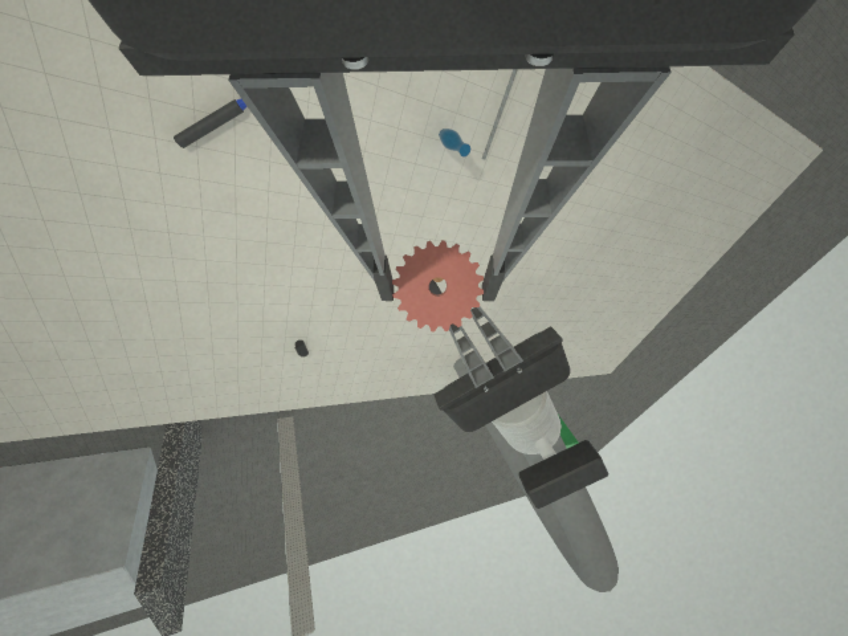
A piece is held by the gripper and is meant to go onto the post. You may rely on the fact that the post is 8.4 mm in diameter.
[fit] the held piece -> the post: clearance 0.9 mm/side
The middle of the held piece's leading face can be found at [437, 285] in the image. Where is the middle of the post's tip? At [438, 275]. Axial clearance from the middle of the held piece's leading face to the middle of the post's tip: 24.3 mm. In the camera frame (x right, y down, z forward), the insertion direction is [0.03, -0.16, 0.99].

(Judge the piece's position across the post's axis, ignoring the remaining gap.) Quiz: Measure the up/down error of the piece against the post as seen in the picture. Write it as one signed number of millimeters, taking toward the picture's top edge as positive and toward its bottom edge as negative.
-4.9 mm
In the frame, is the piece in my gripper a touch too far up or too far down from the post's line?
down
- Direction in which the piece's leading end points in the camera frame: [0.01, -0.15, 0.99]
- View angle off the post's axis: 2.0°
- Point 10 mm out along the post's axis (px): [438, 276]
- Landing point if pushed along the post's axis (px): [437, 283]
